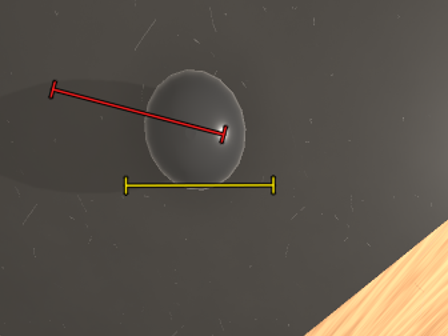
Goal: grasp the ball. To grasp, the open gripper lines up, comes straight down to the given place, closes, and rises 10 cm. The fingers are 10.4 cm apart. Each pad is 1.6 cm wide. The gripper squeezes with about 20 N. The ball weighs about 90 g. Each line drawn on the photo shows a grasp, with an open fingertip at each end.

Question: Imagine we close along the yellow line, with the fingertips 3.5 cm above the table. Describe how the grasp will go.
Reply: A finger catches its edge, and pushes it aside.
